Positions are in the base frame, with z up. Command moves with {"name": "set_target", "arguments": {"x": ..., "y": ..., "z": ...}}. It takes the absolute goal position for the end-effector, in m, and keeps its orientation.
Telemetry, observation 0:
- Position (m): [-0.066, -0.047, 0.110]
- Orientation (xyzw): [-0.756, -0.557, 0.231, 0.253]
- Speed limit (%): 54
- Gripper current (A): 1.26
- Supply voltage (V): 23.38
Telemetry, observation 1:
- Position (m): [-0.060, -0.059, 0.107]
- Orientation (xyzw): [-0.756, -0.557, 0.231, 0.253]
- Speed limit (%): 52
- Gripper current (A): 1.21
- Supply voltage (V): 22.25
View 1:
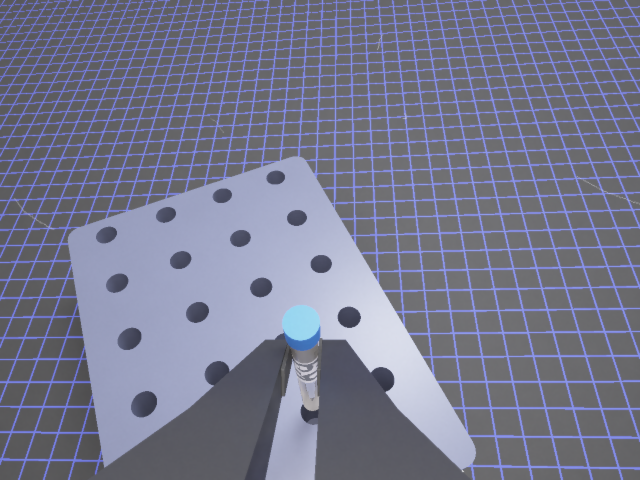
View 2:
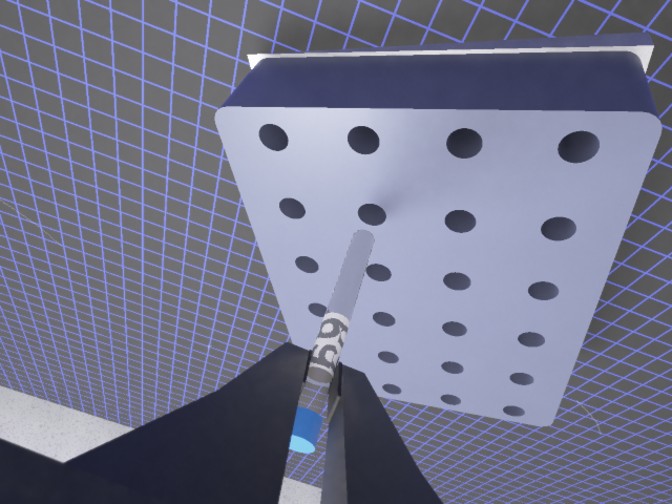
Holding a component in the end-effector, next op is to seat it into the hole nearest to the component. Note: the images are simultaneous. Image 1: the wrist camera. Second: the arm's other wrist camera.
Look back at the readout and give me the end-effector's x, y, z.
[-0.060, -0.059, 0.107]

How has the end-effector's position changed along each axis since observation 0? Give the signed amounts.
[0.006, -0.012, -0.003]
